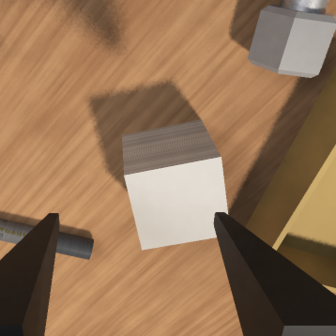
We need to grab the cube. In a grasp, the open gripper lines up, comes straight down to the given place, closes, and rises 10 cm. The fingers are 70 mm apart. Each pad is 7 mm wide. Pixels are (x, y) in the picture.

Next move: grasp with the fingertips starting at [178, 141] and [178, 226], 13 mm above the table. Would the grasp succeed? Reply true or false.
false
